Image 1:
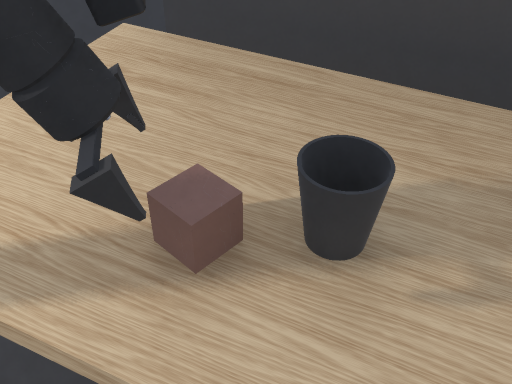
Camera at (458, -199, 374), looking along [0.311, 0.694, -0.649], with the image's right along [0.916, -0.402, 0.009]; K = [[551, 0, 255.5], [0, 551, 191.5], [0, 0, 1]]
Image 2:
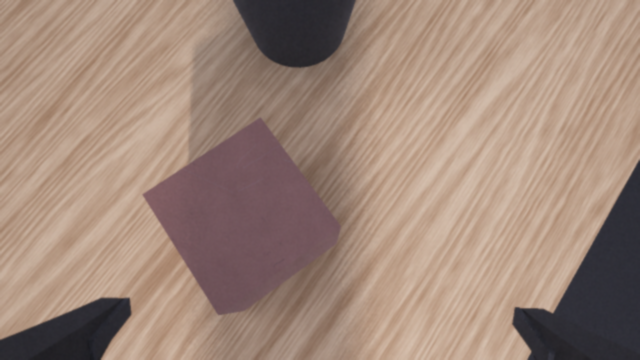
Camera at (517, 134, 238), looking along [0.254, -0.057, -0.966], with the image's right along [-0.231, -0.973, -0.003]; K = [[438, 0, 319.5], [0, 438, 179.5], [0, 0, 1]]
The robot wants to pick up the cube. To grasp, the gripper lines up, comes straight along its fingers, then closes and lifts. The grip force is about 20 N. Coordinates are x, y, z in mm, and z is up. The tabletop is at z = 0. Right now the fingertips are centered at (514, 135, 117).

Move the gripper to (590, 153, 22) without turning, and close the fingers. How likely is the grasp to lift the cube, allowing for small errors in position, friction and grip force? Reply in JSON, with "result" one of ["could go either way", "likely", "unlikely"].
{"result": "likely"}

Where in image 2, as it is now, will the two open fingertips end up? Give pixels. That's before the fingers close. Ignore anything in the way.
(154, 161) and (350, 165)
